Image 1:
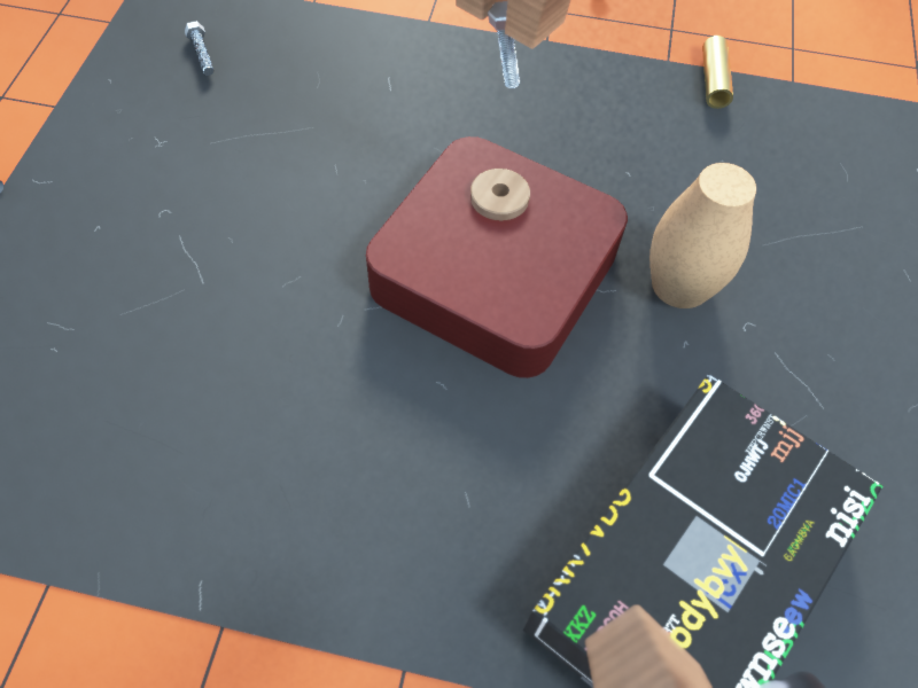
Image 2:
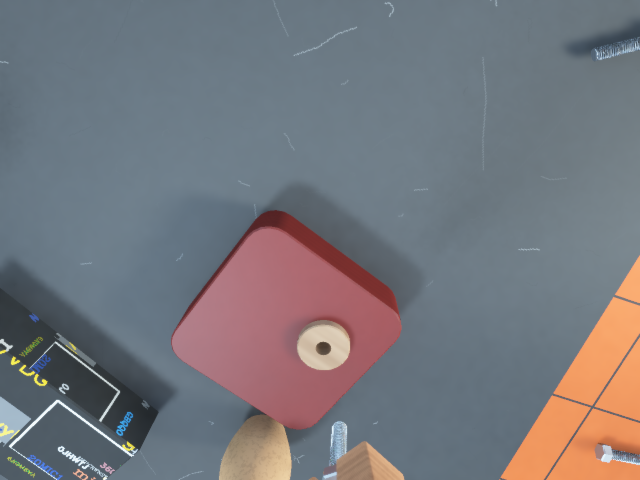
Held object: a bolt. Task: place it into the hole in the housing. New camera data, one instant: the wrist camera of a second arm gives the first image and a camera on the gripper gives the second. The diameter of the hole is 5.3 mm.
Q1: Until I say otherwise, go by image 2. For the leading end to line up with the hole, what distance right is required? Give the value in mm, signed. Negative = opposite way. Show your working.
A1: Leading end at (339, 427), hole at (323, 348)
Gap along the axis ≈ 35.8 mm
Pushed straight in, it lands at (339, 351)
Its miss has a component of 16.4 px right
Scale that way ≈ 2.99 px/mm
Offset = 16.4 / 2.99 = 5.5 mm
Final answer: -5.5
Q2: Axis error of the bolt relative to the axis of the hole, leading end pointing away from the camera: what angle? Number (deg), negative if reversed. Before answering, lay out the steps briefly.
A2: If it were straight, the bolt would be seen about 41° from end-on
It's seen about 30° from end-on
Its rear end leans 41 - 30 = 11° toward the camera, so its leading end points away from the camera
Final answer: 11
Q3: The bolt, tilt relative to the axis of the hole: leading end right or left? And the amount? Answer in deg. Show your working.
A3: Leading end at (339, 427)
10 mm back along its center line: (338, 449)
If it were straight, that would be at (339, 456)
The difference has a component of 1.4 px left
At about 4.05 px/mm, that's 1.4 / 4.05 = 0.3 mm
Its rear end leans asin(0.3 / 10) = 2° that way, so its leading end points right
Final answer: 2° right
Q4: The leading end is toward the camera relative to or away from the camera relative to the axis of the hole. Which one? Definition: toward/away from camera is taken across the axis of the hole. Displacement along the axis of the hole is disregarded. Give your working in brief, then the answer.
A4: Image 2: leading end at (339, 427), hole at (323, 348)
Image 1: leading end at (512, 83), hole at (500, 190)
Let g be the gap along the axis, d the offset away from image 2's camera, and s the offset to the right in image 2
s ≈ 5.5 mm
In image 2 it looks 20.3 mm out along the axis: 0.54 g + 0.84 d - 0.02 s = 20.3
In image 1 it looks -0.1 mm across the axis (right is positive): 0.98 d - 0.22 s = -0.1
Solving: g = 36.0 mm, d = 1.1 mm
Final answer: away
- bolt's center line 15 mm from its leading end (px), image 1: (506, 39)
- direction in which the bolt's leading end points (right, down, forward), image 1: [0.17, 0.45, 0.88]
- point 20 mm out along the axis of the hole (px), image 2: (321, 386)
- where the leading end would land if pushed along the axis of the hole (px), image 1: (501, 175)
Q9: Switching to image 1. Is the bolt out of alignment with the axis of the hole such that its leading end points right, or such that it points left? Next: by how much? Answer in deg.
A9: 10° right
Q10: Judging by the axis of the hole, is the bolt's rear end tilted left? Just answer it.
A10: yes
